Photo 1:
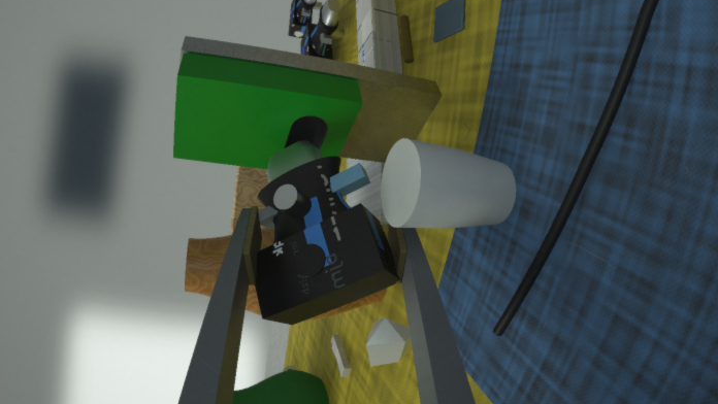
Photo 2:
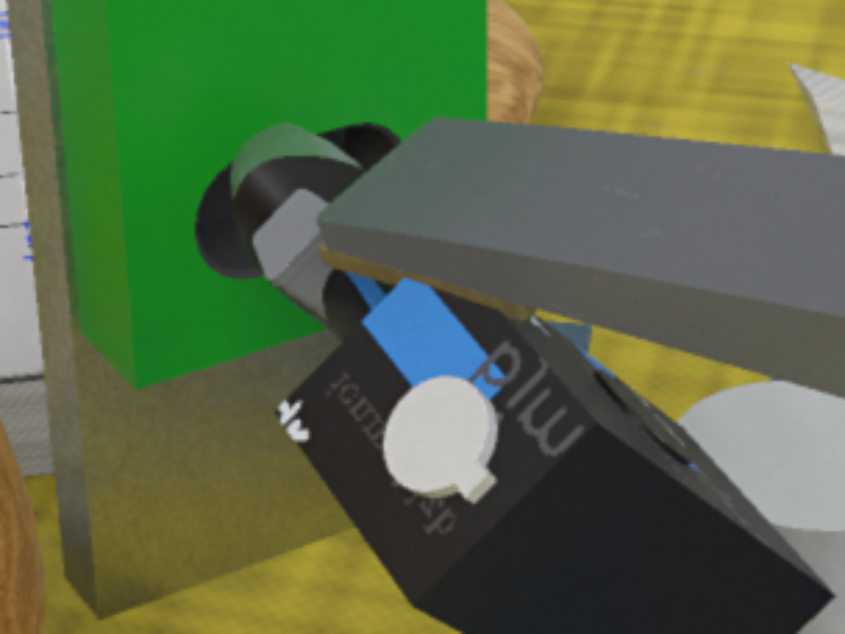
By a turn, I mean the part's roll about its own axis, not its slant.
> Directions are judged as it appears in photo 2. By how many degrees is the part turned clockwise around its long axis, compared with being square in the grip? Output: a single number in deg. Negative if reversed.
-26

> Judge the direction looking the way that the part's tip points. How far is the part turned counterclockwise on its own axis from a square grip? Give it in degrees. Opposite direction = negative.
26

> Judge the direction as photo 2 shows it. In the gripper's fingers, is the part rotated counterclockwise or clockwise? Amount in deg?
counterclockwise, 26 deg
